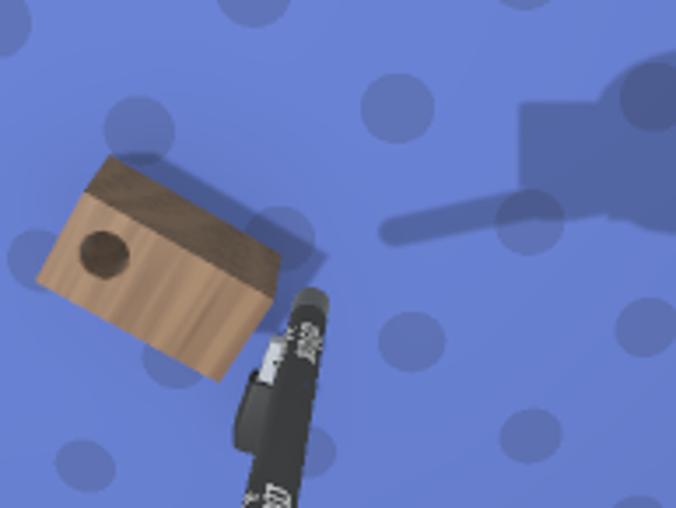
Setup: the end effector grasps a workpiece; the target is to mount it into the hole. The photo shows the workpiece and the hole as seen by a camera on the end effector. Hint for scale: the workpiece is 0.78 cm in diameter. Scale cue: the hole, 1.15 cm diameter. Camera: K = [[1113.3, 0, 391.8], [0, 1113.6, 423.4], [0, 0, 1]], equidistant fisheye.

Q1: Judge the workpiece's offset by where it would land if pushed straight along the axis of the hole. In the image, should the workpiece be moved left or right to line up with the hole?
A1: Left

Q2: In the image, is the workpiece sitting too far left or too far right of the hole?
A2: Right

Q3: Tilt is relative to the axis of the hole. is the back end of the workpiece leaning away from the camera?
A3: no

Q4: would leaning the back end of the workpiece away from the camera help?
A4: yes

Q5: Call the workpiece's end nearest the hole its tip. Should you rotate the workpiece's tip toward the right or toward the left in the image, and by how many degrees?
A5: Toward the left, 4°

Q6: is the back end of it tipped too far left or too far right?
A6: left

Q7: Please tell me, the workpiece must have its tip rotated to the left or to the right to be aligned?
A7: To the left.
